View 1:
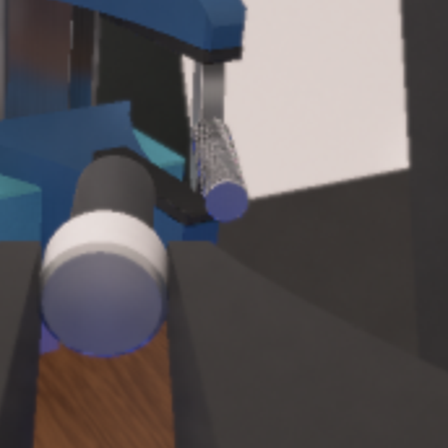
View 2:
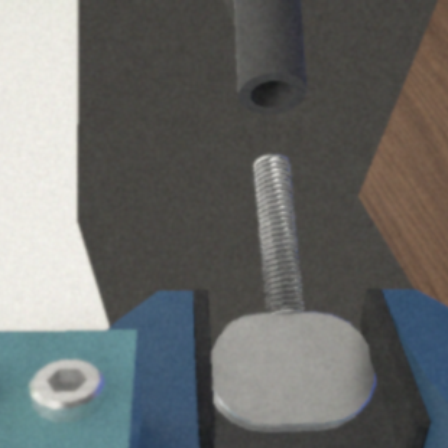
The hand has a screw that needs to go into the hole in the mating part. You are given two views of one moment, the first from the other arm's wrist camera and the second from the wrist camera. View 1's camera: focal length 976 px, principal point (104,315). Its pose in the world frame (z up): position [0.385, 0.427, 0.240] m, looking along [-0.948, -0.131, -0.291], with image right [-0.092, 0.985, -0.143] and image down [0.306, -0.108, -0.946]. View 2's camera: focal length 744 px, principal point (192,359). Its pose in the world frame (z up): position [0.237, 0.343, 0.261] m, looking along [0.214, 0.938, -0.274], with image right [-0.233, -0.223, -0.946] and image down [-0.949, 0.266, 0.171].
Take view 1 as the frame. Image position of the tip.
(226,201)
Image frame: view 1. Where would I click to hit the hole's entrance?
(115,192)
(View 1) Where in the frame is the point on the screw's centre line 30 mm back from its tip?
(205,116)
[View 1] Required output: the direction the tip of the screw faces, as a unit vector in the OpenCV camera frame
[-0.02, 0.49, -0.87]
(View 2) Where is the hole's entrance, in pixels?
(272,94)
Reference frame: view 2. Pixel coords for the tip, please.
(271,163)
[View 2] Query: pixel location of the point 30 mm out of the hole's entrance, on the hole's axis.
(286,331)
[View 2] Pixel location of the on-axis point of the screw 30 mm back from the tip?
(291,376)
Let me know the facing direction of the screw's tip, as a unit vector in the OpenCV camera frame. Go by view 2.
[-0.05, -0.95, 0.31]
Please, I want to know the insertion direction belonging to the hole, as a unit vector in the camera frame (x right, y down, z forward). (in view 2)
[-0.02, -0.96, 0.27]
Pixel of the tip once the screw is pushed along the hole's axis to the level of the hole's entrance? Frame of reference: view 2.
(270,148)
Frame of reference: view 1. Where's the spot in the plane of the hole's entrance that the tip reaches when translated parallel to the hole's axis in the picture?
(227,210)
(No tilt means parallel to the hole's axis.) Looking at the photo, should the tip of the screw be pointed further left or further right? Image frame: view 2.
It should be pointed further right.
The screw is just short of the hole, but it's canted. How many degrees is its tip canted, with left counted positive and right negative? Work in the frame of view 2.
+2°
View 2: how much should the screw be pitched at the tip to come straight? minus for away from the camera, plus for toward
+2°
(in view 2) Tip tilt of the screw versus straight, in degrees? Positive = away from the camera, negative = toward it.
+2°
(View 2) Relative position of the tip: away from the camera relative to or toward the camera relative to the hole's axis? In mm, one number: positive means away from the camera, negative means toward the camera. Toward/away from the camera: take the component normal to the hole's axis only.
12.0
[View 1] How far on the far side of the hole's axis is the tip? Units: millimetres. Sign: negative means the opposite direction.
2.2
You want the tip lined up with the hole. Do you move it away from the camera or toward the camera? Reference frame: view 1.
toward
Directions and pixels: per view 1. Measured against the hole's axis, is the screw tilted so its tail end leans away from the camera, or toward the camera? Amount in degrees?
away, 1°
